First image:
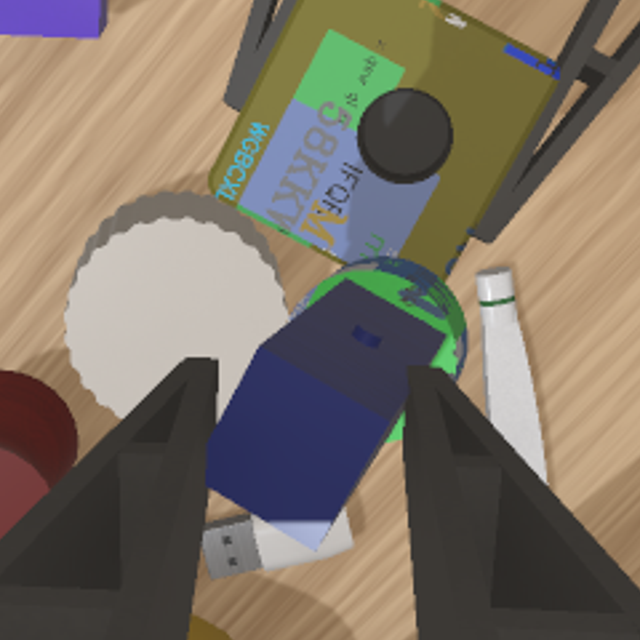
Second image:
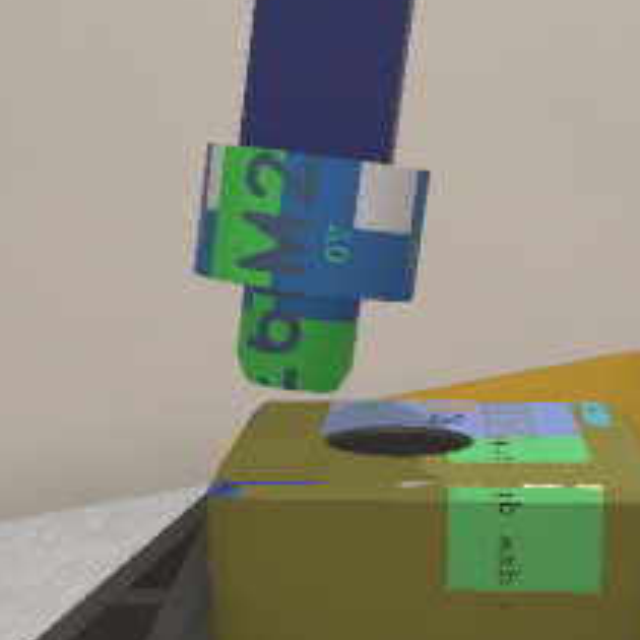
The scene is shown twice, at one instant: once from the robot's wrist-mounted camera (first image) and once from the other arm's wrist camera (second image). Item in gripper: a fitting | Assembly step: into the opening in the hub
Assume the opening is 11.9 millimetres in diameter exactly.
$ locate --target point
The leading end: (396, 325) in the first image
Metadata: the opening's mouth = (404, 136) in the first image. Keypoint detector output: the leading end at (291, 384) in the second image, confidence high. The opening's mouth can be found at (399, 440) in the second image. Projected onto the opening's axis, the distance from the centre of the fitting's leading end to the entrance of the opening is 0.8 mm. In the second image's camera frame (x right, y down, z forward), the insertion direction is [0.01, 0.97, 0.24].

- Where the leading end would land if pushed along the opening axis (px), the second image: (291, 392)
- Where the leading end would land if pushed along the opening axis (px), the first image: (396, 324)
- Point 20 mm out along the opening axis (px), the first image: (402, 147)
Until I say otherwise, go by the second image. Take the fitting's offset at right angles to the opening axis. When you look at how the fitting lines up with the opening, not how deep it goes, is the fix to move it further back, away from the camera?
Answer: No
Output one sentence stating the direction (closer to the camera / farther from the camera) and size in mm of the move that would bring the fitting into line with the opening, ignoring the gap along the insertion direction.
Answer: Move it 23.6 mm closer to the camera.
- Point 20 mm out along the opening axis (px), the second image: (400, 203)
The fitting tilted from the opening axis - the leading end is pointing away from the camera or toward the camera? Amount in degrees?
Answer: Toward, 3 degrees
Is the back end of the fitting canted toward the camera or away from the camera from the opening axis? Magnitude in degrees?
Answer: Away, 3 degrees
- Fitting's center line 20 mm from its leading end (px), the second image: (316, 181)
